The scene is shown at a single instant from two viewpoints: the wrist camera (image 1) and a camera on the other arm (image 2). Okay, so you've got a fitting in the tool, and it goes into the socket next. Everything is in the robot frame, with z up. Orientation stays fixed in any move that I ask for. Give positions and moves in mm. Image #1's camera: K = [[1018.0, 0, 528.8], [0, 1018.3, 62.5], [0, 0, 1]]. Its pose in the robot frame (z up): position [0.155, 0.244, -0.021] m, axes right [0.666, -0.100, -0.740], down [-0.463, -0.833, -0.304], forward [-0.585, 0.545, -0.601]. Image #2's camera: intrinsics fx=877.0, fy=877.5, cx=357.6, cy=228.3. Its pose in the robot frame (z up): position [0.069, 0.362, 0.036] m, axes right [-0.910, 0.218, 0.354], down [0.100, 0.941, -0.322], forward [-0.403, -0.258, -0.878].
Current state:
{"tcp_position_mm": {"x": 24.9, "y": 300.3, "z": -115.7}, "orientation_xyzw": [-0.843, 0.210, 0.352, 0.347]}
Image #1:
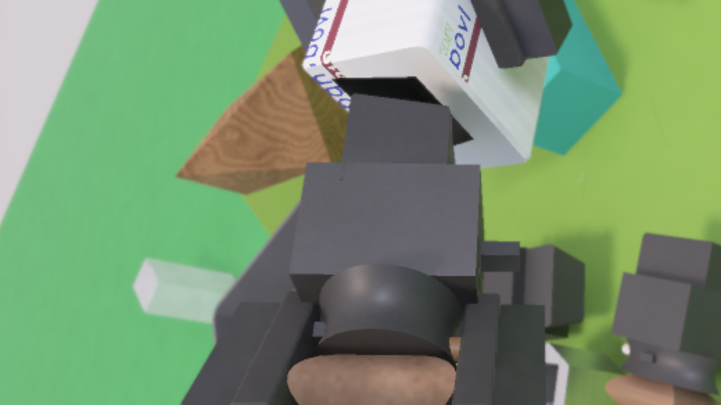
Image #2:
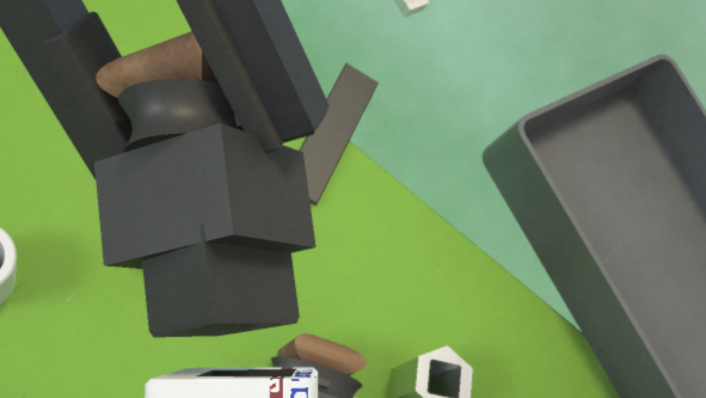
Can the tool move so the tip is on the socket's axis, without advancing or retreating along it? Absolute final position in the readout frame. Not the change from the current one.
{"x": 19.4, "y": 300.6, "z": -117.9}
